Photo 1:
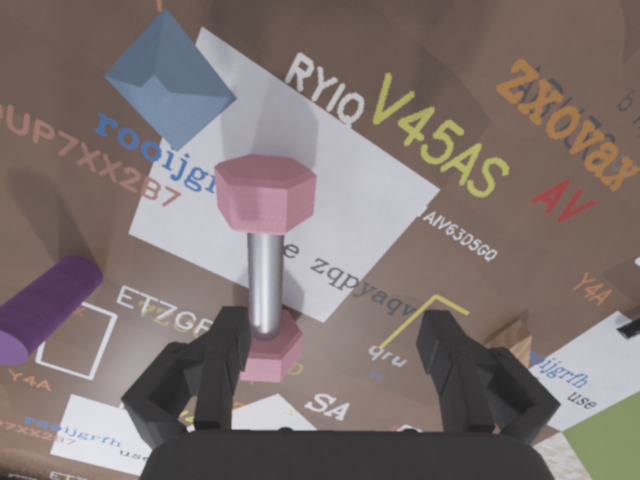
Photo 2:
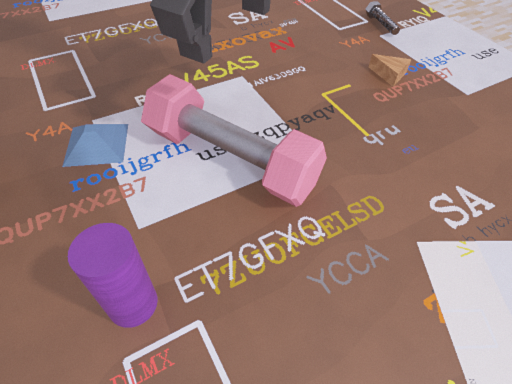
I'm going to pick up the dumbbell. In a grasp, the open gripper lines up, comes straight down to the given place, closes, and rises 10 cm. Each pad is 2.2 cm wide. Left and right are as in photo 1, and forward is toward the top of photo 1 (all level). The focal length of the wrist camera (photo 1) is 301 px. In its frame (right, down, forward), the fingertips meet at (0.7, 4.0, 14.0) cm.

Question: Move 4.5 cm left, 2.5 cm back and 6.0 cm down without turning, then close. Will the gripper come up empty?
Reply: Yes
